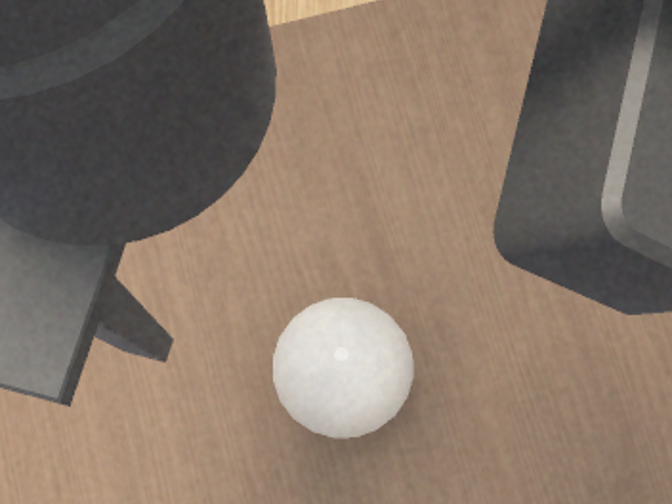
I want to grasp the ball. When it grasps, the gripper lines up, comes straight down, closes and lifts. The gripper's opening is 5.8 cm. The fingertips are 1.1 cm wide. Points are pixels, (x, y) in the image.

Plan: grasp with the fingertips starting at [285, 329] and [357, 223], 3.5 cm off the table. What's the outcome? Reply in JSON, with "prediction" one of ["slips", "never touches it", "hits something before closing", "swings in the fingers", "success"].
{"prediction": "hits something before closing"}
